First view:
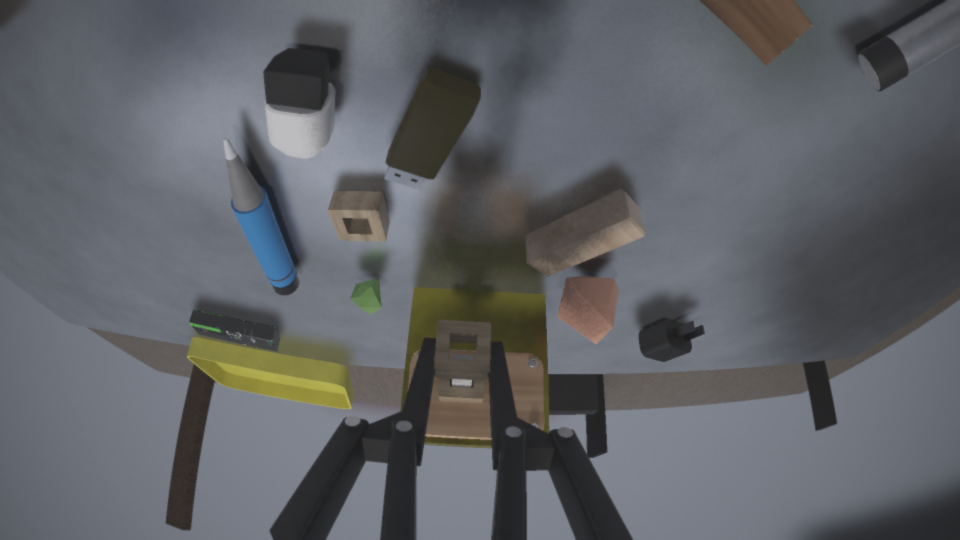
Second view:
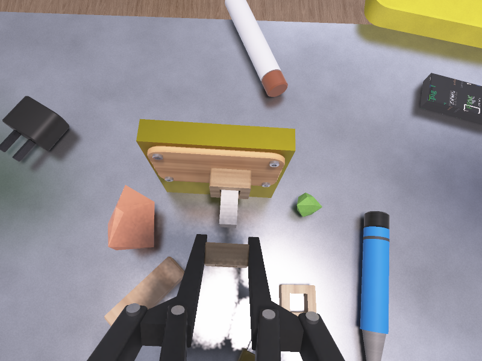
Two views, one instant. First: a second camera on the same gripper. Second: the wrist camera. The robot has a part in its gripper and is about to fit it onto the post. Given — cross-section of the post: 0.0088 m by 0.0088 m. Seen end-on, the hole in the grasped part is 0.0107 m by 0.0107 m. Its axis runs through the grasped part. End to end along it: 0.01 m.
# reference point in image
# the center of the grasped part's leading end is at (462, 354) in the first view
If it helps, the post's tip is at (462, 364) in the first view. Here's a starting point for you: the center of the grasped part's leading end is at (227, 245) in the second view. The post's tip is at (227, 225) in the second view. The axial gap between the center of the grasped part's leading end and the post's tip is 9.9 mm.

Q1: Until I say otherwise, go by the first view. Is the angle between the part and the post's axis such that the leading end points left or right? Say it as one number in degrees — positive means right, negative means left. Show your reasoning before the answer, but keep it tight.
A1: Leading end at (462, 354)
10 mm back along its center line: (463, 346)
If it were straight, that would be at (463, 346)
The difference has a component of 0.0 px right
At about 2.64 px/mm, that's 0.0 / 2.64 = 0.0 mm
Its tail end leans asin(0.0 / 10) = 0° that way
=> 0
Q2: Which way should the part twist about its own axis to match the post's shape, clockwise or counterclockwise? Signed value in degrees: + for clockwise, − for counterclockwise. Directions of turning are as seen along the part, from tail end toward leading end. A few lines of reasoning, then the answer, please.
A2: Across its leading end, its midline runs from (436, 353) to (488, 356)
Matched to the post, that would run from (436, 353) to (488, 356)
So it's rolled about 0°
=> 0
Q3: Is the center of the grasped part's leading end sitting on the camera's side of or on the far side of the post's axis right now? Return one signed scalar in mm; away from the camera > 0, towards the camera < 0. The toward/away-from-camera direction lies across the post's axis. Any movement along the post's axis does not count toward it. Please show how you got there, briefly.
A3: The first view: leading end at (462, 354), post at (462, 364)
The second view: leading end at (227, 245), post at (227, 225)
Let g be the gap along the axis, d the offset away from the first view's camera, and s the offset to the right in the first view
s ≈ -0.3 mm
In the first view it looks 3.8 mm out along the axis: 0.31 g + 0.95 d = 3.8
In the second view it looks 9.9 mm out along the axis: 0.98 g + 0.18 d = 9.9
Solving: g = 10.0 mm, d = 0.7 mm
=> 0.7
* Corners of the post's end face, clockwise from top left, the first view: (452, 354), (473, 355), (472, 374), (451, 373)
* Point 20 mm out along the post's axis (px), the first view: (463, 348)
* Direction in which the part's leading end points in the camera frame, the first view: [-0.06, 0.52, 0.85]
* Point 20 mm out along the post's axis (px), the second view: (225, 266)
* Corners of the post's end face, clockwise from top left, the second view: (219, 223), (236, 224), (236, 227), (219, 227)
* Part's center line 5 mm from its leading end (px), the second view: (226, 255)
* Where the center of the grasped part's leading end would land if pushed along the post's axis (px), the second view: (228, 226)
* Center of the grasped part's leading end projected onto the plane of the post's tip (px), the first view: (462, 362)
